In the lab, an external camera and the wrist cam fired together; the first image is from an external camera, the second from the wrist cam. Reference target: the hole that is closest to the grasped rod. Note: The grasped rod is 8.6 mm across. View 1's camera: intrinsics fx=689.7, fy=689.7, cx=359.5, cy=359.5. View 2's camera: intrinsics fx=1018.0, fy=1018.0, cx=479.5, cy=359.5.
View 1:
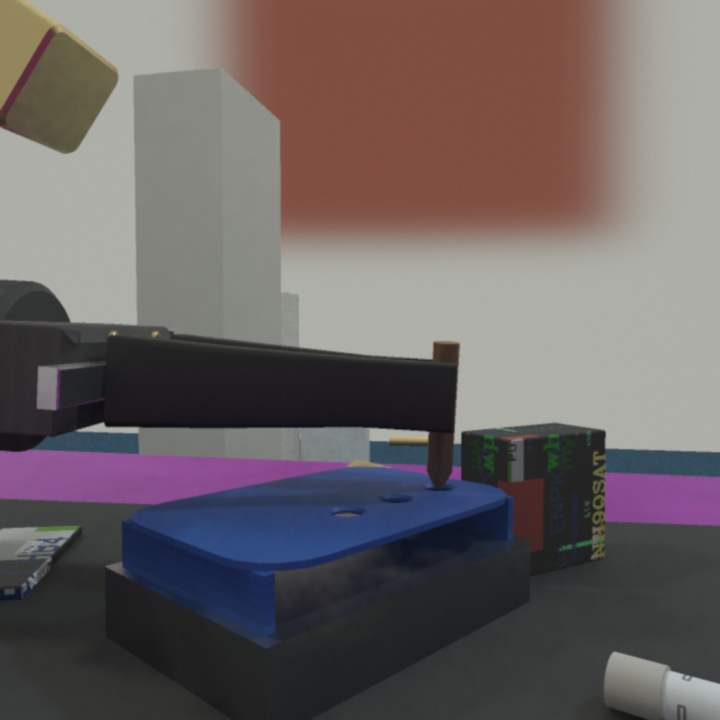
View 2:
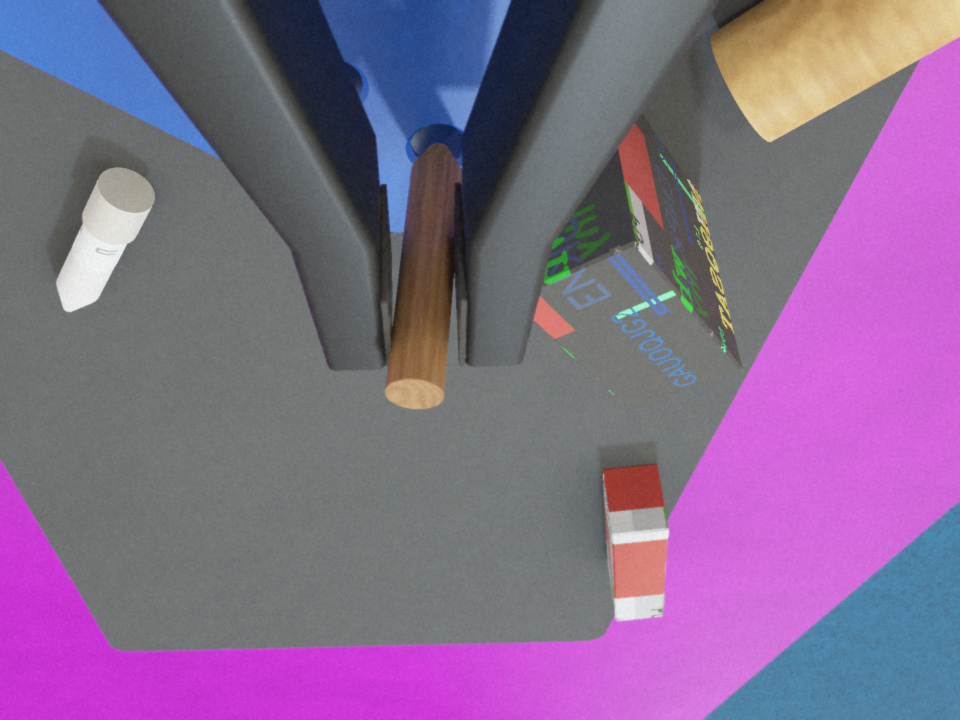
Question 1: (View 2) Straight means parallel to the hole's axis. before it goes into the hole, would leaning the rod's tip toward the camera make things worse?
yes

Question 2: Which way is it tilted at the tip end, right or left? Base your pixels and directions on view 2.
right
